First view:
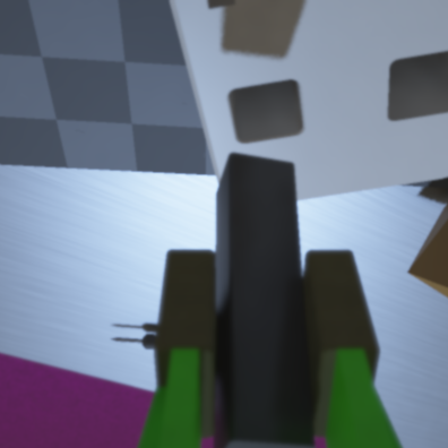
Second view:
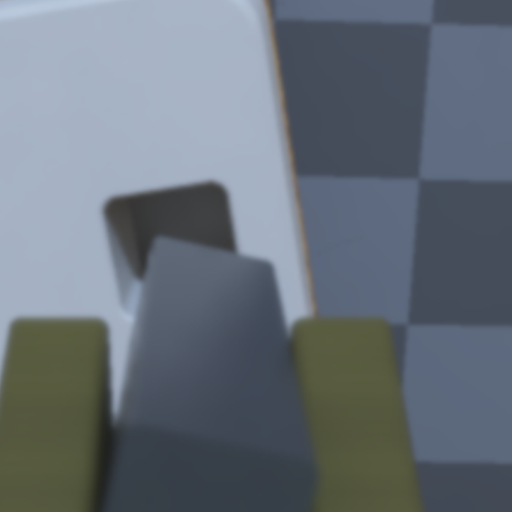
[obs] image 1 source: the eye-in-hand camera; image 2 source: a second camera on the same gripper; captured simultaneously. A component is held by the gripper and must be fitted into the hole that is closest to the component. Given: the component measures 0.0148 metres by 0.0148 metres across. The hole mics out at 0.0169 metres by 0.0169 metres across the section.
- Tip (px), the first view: [254, 179]
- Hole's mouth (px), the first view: [267, 112]
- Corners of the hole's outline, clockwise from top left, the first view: [227, 91], [298, 79], [304, 133], [238, 143]
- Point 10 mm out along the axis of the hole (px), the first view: [271, 141]
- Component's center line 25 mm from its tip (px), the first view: [257, 272]
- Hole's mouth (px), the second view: [173, 252]
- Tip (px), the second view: [201, 307]
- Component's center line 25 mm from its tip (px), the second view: [201, 372]
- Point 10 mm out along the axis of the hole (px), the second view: [166, 272]
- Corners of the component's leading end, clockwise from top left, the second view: [153, 234], [276, 262], [247, 379], [126, 352]
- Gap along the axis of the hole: 22.7 mm
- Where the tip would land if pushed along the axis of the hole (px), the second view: [211, 259]
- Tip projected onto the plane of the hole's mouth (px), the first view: [246, 110]
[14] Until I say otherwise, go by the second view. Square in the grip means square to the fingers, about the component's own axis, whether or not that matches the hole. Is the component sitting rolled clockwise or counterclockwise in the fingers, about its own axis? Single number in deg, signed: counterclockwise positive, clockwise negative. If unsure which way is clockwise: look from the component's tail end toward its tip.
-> -13
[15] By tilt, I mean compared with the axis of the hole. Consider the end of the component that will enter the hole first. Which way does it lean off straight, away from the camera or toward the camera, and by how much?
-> Away from the camera, 2°
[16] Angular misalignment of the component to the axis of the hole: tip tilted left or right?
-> Left
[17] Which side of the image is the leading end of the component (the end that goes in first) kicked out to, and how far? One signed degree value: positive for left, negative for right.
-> 3°
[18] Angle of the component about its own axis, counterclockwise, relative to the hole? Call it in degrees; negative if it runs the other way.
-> -23
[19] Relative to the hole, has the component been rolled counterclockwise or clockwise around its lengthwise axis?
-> Clockwise
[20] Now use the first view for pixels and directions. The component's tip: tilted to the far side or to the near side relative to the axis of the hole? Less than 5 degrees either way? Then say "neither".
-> neither
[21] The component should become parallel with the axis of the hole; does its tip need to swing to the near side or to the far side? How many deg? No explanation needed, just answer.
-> 1 degree to the far side
